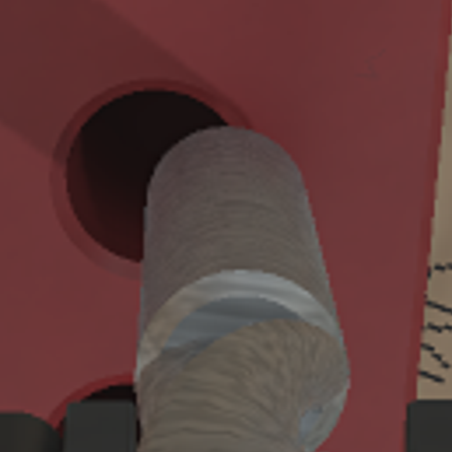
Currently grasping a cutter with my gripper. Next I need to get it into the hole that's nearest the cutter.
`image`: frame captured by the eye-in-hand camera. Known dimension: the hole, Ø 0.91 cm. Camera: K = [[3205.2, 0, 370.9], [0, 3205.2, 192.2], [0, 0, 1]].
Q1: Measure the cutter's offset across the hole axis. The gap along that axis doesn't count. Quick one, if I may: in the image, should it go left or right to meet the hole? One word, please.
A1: left
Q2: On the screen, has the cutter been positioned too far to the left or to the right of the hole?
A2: It has been positioned too far to the right.
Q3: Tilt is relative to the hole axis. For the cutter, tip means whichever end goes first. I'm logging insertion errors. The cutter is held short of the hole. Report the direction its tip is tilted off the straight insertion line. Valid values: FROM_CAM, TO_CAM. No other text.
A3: FROM_CAM
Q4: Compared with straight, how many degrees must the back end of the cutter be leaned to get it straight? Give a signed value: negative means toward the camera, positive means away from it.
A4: +7°
